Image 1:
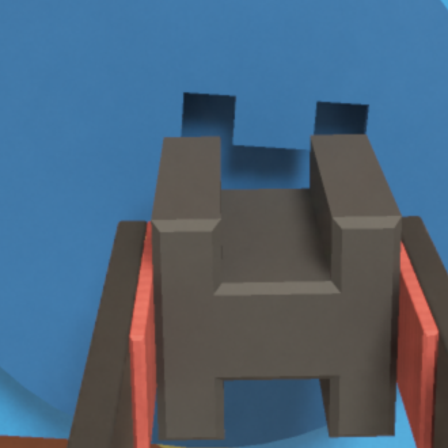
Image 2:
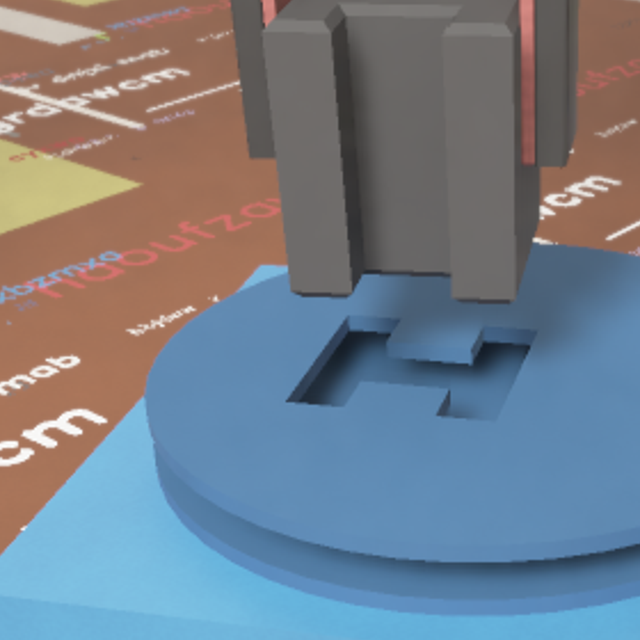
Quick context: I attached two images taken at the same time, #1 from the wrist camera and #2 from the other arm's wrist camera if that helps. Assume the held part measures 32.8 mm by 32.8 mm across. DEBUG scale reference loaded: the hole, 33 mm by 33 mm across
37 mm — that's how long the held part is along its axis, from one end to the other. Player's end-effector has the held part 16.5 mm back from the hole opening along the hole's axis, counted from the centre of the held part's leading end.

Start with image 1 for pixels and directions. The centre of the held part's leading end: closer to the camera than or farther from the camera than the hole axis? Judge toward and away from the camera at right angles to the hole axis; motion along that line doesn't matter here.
Farther
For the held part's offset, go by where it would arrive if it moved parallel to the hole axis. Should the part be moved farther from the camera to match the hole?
No
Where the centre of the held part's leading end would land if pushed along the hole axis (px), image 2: (426, 361)
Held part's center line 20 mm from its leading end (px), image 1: (270, 279)
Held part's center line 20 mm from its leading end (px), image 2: (415, 124)
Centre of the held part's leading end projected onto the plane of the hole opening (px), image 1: (261, 191)
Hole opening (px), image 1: (269, 185)
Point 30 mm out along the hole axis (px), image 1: (276, 254)
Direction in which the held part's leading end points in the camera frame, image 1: [-0.01, -0.26, 0.96]
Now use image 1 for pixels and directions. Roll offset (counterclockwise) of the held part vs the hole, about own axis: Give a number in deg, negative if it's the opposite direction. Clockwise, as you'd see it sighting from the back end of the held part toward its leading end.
5
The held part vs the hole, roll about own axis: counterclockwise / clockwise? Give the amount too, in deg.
5° counterclockwise
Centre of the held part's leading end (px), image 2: (422, 260)
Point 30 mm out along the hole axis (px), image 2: (407, 173)
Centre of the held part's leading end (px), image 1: (265, 227)
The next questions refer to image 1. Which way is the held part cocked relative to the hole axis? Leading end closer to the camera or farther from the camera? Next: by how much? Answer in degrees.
0°
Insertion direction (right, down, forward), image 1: [-0.01, -0.26, 0.96]
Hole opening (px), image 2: (417, 364)
